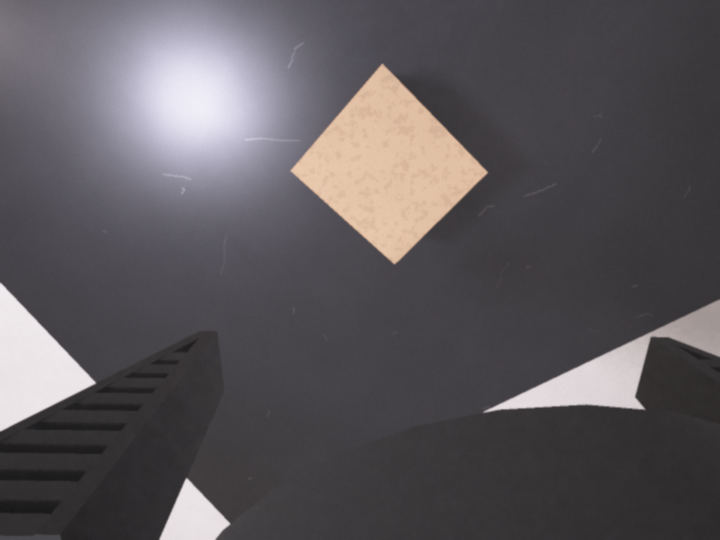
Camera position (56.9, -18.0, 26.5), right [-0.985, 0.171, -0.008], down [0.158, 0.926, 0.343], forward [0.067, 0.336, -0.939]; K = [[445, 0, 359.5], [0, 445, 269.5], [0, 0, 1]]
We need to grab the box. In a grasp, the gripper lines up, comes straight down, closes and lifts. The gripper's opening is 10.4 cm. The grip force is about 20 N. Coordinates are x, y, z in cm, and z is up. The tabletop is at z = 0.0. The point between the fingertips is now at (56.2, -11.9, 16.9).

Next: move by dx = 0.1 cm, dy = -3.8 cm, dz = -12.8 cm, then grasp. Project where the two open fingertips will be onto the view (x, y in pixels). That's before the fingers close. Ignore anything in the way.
(276, 155) and (489, 157)

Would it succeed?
Yes.
